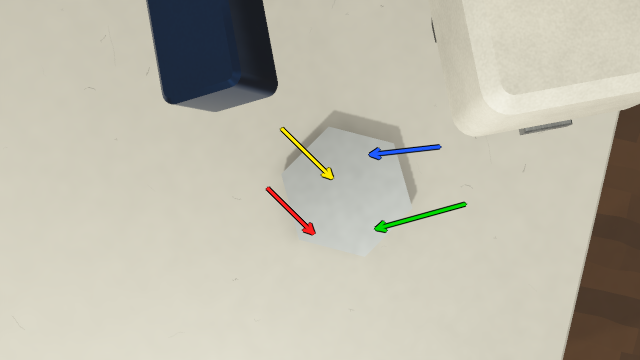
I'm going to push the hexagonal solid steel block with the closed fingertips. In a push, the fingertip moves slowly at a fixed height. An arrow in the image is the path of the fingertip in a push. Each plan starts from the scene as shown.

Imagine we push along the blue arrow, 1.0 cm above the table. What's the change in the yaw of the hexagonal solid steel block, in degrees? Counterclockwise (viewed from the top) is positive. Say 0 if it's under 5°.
13

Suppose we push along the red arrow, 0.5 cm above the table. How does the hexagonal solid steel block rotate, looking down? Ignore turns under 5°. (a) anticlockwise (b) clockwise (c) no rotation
a
